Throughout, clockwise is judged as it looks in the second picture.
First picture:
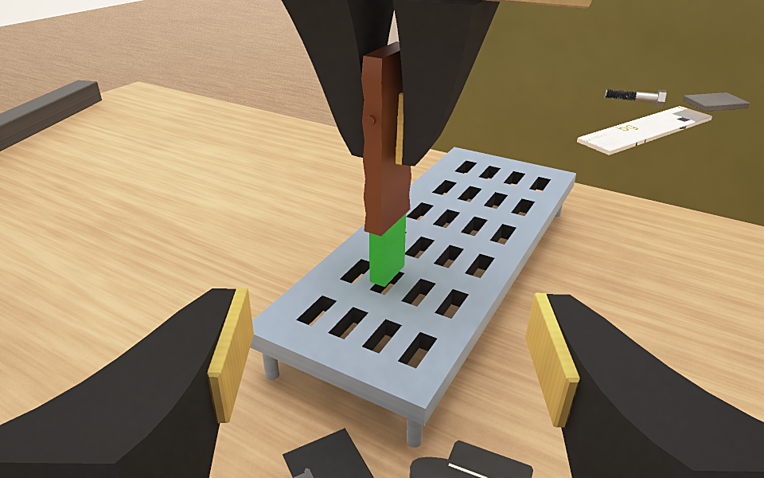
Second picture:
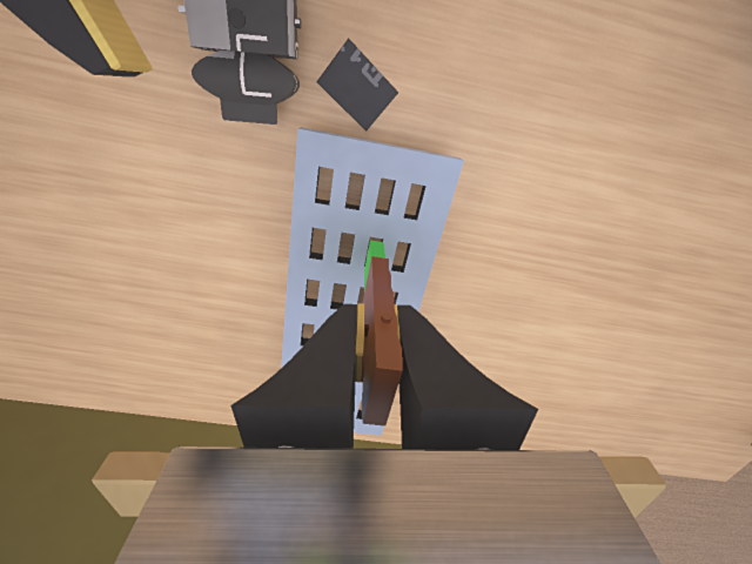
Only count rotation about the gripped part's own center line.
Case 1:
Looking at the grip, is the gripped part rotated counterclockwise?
No
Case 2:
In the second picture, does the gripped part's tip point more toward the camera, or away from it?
Away
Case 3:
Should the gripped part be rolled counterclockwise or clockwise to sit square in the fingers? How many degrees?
Counterclockwise, 9°
